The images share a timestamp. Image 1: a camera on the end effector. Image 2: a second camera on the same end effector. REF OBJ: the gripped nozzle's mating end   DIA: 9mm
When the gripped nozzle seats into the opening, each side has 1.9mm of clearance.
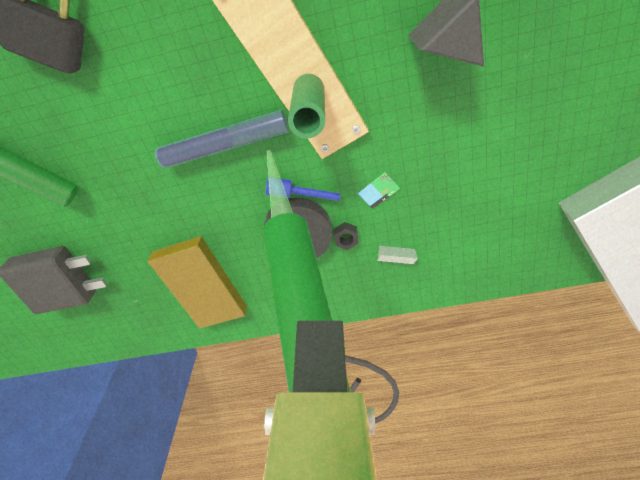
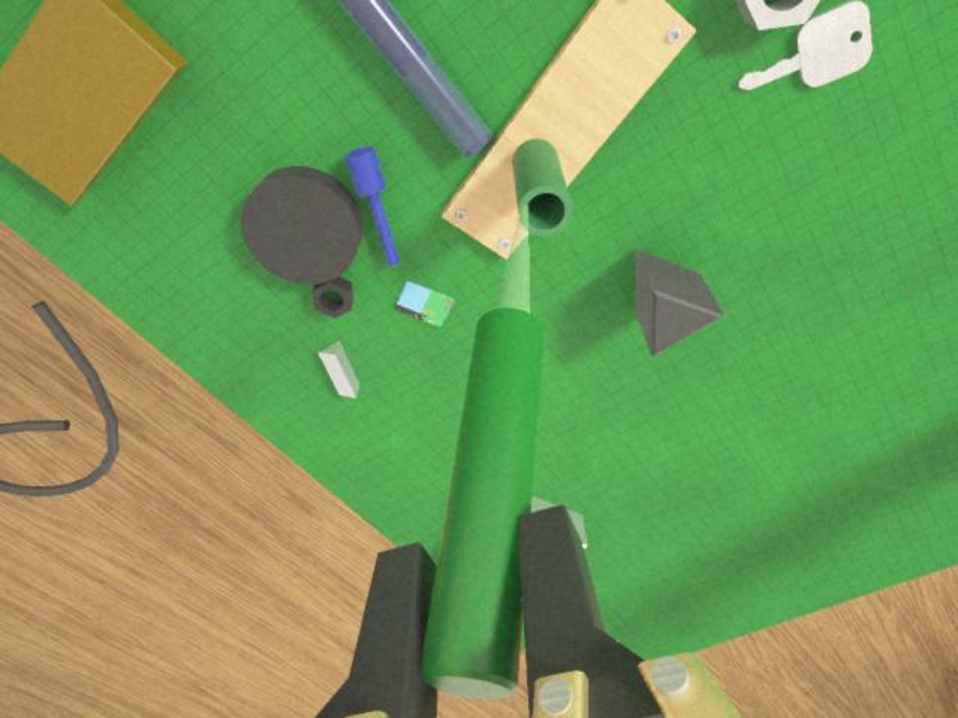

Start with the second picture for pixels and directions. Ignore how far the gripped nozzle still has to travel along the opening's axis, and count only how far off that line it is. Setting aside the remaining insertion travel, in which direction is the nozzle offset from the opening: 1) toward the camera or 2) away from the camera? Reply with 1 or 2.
1
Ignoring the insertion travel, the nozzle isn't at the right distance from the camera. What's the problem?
It's too close to the camera.
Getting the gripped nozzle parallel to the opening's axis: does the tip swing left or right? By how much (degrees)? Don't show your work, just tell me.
10° left
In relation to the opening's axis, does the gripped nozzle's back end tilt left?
Yes
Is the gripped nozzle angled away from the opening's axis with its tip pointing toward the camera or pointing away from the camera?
Toward
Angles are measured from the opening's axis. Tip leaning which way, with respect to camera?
Toward the camera.
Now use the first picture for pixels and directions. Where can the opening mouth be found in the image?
(306, 120)
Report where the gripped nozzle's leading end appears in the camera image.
(268, 151)
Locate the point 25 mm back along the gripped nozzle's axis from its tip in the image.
(277, 190)
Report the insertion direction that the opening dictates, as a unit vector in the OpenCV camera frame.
[0.00, -0.59, 0.81]
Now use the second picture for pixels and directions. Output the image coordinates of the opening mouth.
(545, 211)
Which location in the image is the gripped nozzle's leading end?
(525, 207)
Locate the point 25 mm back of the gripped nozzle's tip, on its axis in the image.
(517, 269)
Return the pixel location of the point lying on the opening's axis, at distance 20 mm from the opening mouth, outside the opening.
(551, 238)
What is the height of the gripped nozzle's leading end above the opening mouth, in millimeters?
27.3
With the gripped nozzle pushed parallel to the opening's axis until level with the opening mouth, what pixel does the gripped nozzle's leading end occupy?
(519, 172)
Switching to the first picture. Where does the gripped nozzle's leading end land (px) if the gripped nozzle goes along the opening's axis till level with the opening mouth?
(274, 127)
